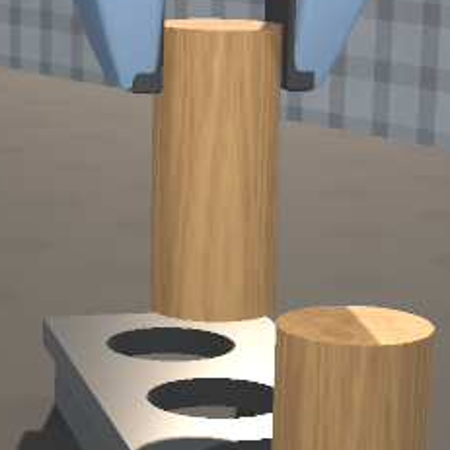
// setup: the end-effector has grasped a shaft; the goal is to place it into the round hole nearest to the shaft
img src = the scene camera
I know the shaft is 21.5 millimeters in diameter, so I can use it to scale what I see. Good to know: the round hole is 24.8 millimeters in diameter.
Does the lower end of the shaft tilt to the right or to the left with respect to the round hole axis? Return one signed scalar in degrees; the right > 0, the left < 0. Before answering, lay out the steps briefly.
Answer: Lower end at (212, 307)
30 mm back along its center line: (216, 134)
If it were straight, that would be at (217, 134)
The difference has a component of 1.0 px to the left
At about 5.92 px/mm, that's 1.0 / 5.92 = 0.2 mm
Its rear end leans asin(0.2 / 30) = 0° that way
Answer: 0
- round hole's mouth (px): (217, 397)
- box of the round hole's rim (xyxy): [146, 377, 288, 418]
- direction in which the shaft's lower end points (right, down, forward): [-0.02, 0.98, 0.20]
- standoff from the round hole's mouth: 16.3 mm
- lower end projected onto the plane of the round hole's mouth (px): (210, 398)
